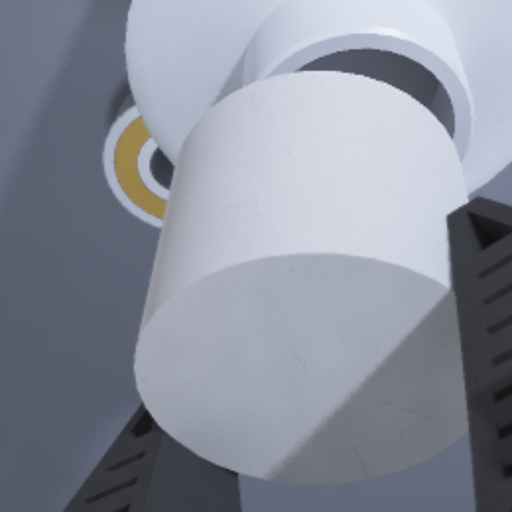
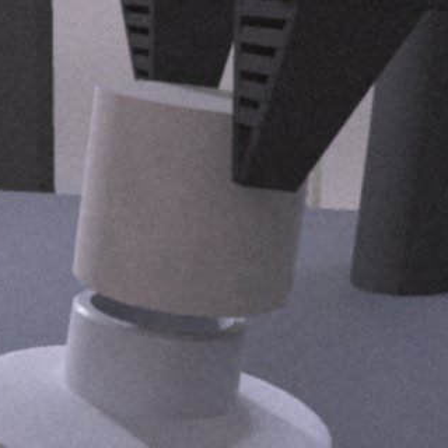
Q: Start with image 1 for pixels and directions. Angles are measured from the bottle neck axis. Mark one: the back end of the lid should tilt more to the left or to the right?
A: right

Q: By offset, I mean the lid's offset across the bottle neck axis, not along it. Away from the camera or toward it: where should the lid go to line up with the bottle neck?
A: Toward it

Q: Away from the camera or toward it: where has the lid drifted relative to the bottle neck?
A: Away from it

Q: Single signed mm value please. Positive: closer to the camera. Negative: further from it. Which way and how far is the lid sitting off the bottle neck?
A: -4

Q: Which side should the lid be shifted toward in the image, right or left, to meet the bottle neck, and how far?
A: Right, 6 mm

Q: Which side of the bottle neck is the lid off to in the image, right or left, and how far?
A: Left, 6 mm

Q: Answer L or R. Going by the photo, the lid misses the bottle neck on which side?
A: L
